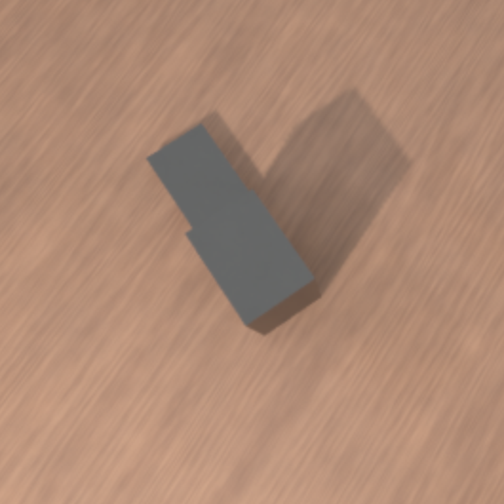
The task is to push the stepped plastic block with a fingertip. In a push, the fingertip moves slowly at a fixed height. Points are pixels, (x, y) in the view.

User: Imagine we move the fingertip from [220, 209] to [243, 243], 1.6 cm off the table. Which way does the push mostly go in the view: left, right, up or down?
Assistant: down

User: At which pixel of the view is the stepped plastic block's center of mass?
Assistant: [249, 253]

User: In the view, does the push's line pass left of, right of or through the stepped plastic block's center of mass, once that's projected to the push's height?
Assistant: Through it

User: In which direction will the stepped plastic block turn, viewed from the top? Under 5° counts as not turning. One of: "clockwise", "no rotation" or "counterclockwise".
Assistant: no rotation
